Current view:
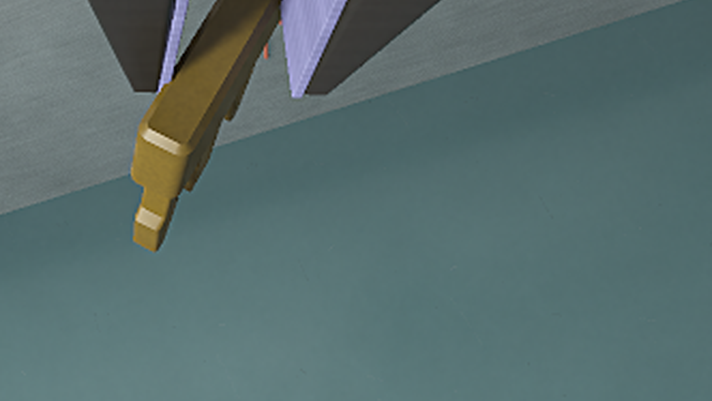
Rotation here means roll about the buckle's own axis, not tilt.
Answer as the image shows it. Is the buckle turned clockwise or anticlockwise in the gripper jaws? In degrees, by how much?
Clockwise, 30°

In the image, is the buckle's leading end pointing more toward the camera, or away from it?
Away
